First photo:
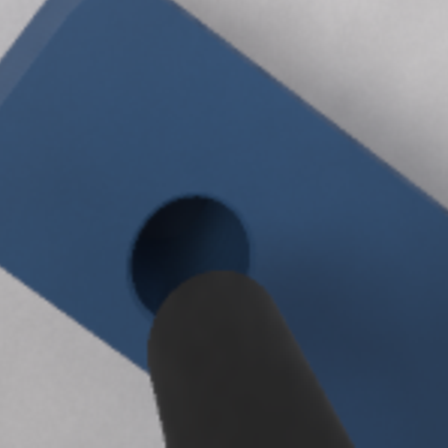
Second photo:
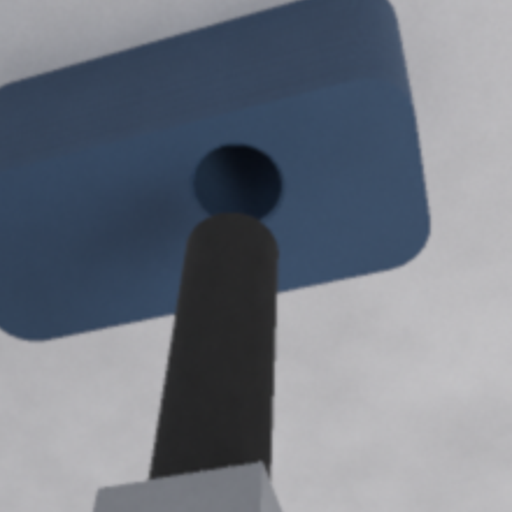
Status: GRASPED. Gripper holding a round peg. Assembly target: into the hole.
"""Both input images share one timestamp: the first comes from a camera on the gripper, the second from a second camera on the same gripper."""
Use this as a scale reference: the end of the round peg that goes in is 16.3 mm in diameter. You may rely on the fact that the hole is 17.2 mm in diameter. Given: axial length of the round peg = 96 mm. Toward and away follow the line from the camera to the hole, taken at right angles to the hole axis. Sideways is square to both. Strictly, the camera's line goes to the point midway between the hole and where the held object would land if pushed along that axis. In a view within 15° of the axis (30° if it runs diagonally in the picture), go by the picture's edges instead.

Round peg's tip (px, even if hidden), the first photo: x=213, y=336
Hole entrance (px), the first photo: x=192, y=262
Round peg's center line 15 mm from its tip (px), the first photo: x=239, y=405
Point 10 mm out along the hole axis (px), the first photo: x=204, y=292
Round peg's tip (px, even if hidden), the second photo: x=232, y=247
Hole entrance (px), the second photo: x=237, y=188
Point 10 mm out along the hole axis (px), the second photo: x=234, y=216
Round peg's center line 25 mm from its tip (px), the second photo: x=224, y=338
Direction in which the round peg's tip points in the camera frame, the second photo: [0.04, -0.75, 0.66]
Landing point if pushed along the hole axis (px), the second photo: x=239, y=184
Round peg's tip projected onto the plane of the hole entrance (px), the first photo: x=185, y=264
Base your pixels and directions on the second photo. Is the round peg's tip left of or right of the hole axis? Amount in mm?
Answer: 0.3 mm right
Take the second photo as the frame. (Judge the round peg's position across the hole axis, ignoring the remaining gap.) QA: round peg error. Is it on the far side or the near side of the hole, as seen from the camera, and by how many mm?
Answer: Near side, 0.9 mm
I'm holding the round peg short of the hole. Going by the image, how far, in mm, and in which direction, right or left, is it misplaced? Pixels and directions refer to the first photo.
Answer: 0.9 mm, left
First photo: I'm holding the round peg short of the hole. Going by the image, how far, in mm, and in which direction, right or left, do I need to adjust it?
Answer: 0.9 mm, right
